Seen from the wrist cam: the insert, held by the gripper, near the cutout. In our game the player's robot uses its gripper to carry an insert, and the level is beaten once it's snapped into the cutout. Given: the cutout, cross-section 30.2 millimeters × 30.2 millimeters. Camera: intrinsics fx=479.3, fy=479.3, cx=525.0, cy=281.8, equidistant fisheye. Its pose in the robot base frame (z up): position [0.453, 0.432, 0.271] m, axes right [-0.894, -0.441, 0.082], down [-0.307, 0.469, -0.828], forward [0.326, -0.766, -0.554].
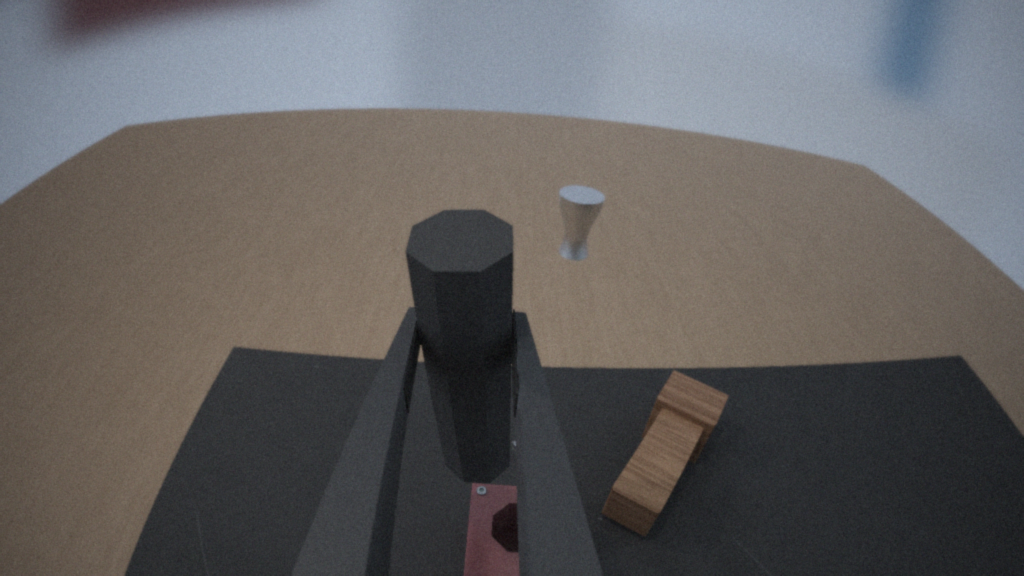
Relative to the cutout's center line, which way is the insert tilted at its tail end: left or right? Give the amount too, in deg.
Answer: left, 2°

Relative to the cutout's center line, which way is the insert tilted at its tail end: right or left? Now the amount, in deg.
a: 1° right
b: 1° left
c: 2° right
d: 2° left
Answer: d

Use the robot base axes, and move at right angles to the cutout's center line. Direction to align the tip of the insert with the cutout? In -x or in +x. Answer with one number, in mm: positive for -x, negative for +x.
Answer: +25.2

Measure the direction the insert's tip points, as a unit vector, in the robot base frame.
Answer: [0.01, -0.13, -0.99]

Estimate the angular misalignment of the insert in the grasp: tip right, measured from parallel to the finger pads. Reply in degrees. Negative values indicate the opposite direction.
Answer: +3

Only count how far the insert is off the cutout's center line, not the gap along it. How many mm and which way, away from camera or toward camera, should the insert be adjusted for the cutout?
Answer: 8.5 mm toward the camera.

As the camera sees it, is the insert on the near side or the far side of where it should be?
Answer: the far side

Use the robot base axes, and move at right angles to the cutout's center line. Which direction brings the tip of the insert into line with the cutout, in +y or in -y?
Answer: -y

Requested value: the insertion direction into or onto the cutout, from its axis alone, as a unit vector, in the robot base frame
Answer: [0.00, 0.00, -1.00]

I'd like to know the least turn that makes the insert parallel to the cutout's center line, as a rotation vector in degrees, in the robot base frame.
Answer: [8, 1, 0]

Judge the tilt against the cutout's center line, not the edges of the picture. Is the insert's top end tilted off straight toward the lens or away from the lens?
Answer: Toward the lens, 7 degrees.

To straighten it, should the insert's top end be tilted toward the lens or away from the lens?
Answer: Away from the lens, 7 degrees.

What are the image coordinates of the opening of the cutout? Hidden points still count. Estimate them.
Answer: (520, 527)

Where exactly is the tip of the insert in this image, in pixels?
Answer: (477, 454)

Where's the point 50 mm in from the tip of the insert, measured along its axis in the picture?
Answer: (471, 390)

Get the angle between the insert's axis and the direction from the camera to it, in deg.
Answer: 28°

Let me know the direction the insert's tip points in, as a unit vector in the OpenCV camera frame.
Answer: [-0.03, 0.75, 0.66]

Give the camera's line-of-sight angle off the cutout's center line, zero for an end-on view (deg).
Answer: 27°

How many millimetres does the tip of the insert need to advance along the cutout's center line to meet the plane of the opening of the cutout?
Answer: 52.5 mm

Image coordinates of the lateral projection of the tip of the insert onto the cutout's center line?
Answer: (529, 474)

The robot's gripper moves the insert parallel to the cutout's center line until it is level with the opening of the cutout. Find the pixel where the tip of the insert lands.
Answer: (477, 509)

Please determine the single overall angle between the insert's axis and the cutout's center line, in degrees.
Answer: 8°
